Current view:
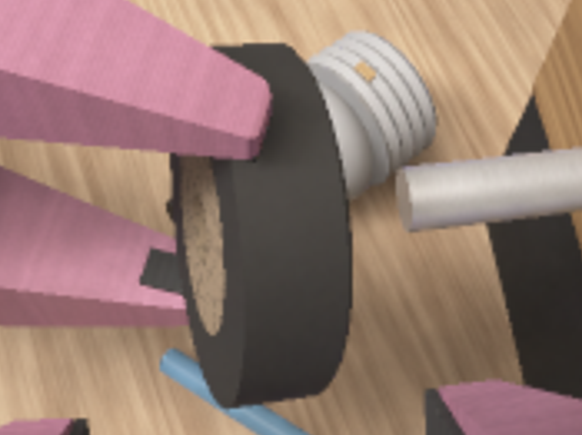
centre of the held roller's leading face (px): (292, 219)
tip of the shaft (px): (403, 200)
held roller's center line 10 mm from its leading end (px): (226, 226)
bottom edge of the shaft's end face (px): (407, 233)
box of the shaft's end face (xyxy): [396, 167, 412, 233]
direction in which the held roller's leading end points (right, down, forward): [0.96, -0.08, 0.27]
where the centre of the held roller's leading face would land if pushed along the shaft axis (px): (398, 207)
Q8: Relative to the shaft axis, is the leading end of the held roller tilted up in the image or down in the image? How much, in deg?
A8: down, 1°
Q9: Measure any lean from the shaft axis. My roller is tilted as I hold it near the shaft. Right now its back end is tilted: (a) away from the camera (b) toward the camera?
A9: b
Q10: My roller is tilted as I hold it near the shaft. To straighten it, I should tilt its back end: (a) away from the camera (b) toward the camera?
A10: a
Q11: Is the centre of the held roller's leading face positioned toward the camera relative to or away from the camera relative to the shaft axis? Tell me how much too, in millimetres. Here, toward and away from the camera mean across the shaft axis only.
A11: Can't tell exactly from this view: somewhere between 2.0 mm away and 12.0 mm away. I'd look again from closer, or from another side.
